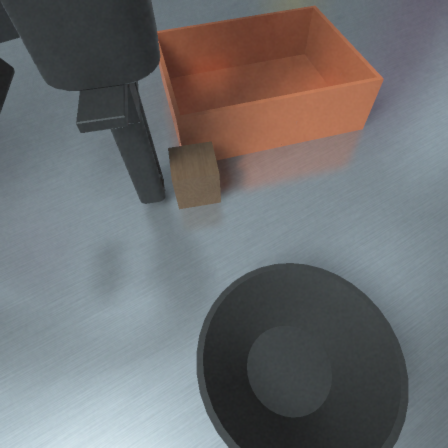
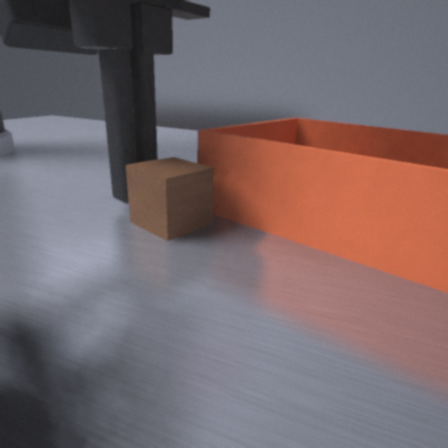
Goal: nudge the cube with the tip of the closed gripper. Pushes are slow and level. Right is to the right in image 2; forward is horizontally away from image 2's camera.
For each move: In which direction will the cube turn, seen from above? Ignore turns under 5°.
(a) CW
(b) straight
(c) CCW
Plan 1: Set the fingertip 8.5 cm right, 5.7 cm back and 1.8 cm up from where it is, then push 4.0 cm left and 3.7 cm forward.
c
